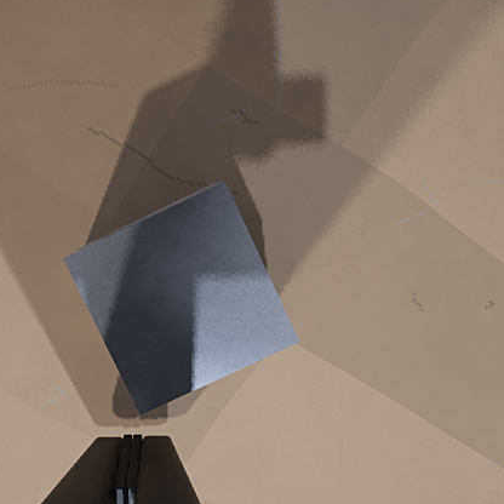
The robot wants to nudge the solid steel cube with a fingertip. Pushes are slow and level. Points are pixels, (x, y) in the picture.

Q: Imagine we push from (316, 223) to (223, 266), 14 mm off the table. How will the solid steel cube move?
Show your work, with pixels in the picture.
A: In the picture, it goes mostly left.
The center of mass is at (180, 287).
The push's line passes through the center of mass.
Pushing left, through the center of mass, slides it with almost no turn.
Answer: It slides along with almost no turn.
